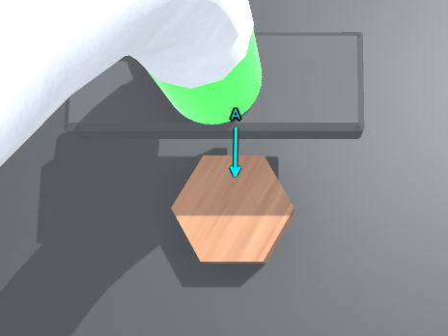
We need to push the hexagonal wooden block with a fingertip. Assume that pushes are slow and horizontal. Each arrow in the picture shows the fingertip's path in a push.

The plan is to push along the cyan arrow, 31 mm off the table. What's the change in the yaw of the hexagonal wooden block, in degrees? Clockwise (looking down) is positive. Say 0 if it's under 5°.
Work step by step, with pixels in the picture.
The push goes from (235, 128) to (235, 175).
In the picture, it goes mostly down.
The center of mass is at (236, 211).
The push's line passes through the center of mass.
Pushing down, through the center of mass, slides it with almost no turn.
Answer: 0
